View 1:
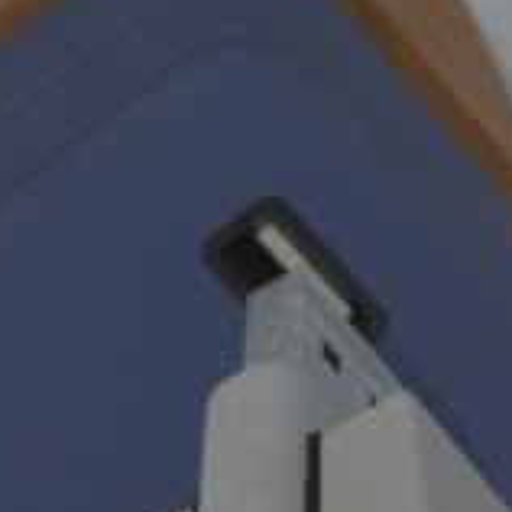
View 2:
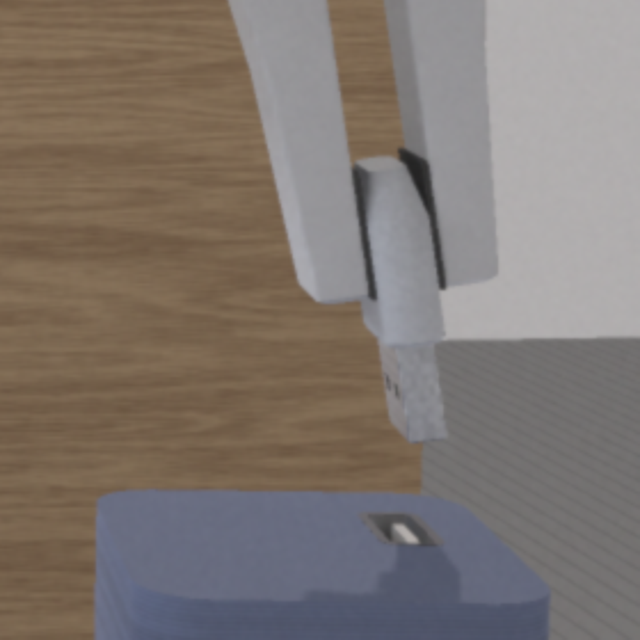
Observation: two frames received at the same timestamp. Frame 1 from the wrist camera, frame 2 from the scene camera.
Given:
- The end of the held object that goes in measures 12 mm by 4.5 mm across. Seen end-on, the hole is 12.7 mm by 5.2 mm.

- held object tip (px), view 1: (325, 341)
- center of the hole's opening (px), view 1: (296, 288)
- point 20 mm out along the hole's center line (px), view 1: (335, 464)
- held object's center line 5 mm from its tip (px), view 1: (325, 393)
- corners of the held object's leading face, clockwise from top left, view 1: (245, 295), (301, 262), (403, 385), (348, 416)
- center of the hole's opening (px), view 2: (400, 528)
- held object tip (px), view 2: (418, 430)
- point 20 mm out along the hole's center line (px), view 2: (404, 363)
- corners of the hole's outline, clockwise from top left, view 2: (365, 514), (409, 515), (436, 543), (390, 542)
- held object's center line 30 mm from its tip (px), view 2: (382, 184)
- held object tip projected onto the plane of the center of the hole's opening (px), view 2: (415, 524)
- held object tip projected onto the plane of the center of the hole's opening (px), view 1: (303, 249)
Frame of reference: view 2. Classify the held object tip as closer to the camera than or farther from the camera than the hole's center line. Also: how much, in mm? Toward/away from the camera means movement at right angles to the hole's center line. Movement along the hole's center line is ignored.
farther, 2.7 mm
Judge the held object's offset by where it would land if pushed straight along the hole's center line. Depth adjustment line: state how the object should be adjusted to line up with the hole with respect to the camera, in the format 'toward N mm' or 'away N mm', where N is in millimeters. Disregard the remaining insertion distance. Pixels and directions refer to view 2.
toward 2.7 mm
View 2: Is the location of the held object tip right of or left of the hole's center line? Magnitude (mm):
right, 1.7 mm
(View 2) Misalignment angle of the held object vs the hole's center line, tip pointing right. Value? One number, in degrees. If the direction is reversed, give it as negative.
9
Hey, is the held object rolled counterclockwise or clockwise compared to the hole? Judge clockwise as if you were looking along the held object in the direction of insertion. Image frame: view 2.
clockwise
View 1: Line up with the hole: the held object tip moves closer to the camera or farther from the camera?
farther
